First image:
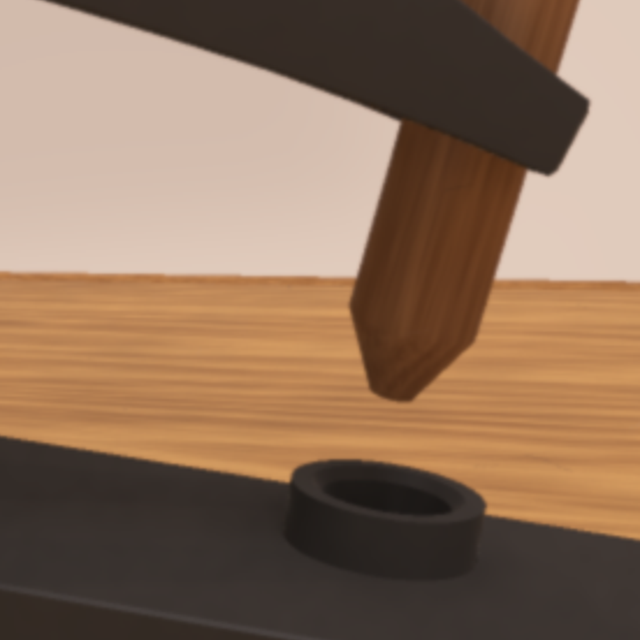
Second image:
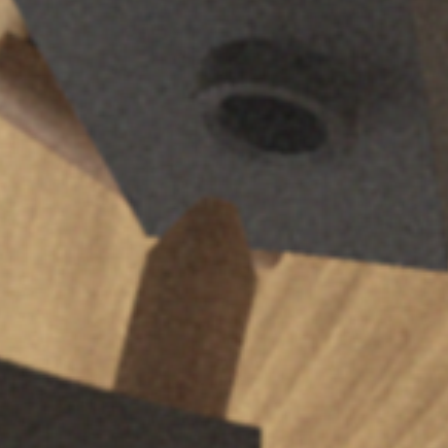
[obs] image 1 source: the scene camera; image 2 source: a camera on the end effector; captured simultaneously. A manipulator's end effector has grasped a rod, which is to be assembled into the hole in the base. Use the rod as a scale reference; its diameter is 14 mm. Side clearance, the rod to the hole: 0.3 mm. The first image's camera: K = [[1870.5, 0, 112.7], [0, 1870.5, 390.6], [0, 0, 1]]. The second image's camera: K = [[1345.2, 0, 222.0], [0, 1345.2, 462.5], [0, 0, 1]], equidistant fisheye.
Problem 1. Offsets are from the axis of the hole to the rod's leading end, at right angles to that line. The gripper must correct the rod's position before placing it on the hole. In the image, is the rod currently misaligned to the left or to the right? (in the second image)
To the left
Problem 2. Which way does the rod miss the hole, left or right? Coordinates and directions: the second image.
left
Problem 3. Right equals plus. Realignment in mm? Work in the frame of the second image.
4 mm
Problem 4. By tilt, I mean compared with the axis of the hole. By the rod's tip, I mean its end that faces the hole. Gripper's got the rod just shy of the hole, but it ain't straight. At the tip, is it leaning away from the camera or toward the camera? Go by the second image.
Toward
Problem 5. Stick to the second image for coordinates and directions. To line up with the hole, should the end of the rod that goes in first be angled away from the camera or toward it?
away
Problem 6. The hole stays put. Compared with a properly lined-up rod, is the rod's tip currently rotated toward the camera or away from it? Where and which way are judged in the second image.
The tip is rotated 7° toward the camera.
